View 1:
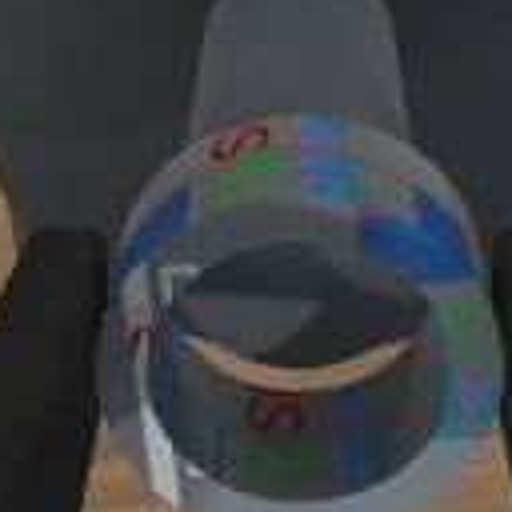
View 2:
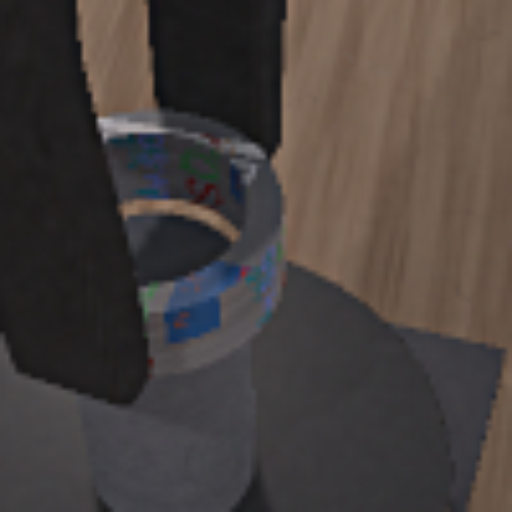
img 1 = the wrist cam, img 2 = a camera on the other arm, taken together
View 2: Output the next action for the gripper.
It's lined up and straight, so slide it straight on.
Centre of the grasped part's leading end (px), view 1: (300, 275)
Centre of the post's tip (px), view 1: (298, 260)
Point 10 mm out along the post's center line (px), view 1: (298, 338)
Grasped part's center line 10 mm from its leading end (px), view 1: (300, 357)
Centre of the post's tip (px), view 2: (151, 282)
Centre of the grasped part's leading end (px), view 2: (150, 271)
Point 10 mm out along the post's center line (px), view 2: (144, 229)
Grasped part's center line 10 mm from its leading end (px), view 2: (143, 217)
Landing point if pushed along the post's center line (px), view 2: (152, 283)
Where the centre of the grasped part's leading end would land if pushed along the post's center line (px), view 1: (300, 258)
